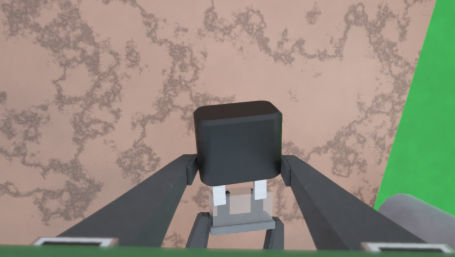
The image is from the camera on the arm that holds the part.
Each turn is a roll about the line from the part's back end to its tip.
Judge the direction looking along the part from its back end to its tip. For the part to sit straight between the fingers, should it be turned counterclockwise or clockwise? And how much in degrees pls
Clockwise, 12 degrees
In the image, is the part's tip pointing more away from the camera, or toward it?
Away
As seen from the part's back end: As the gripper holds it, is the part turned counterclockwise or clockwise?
Counterclockwise
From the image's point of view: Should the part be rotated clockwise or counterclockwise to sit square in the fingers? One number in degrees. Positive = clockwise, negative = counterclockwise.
+12
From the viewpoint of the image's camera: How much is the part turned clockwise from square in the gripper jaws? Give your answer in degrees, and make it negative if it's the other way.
-12
